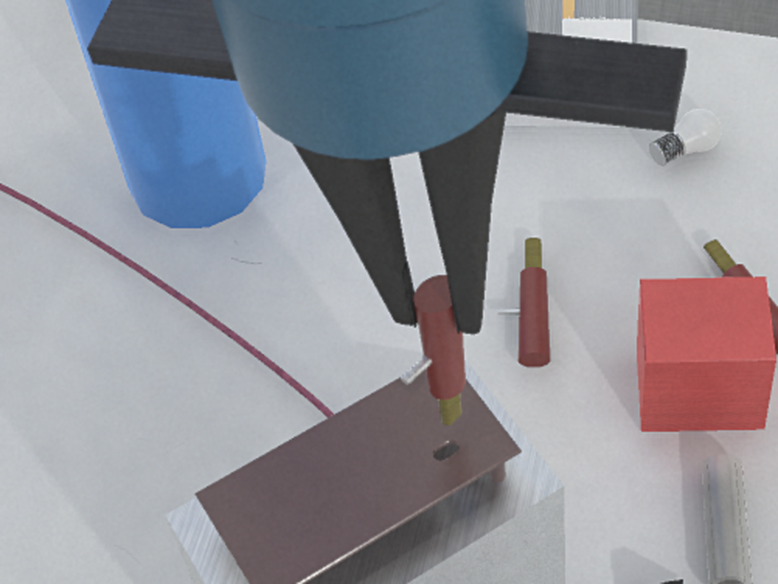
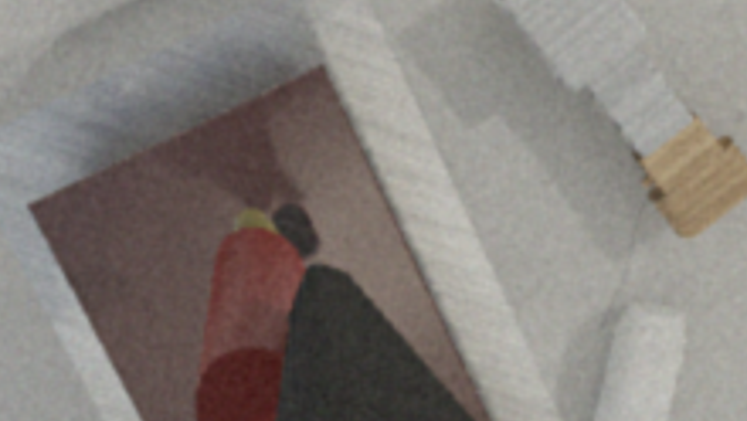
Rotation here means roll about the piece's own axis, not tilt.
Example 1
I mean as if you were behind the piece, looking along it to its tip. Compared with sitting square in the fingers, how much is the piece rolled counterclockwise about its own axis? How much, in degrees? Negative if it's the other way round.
-30
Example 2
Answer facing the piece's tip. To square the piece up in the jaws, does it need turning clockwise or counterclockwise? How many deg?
Clockwise, 30 degrees
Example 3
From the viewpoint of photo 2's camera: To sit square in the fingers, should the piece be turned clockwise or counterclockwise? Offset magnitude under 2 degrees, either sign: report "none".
Counterclockwise
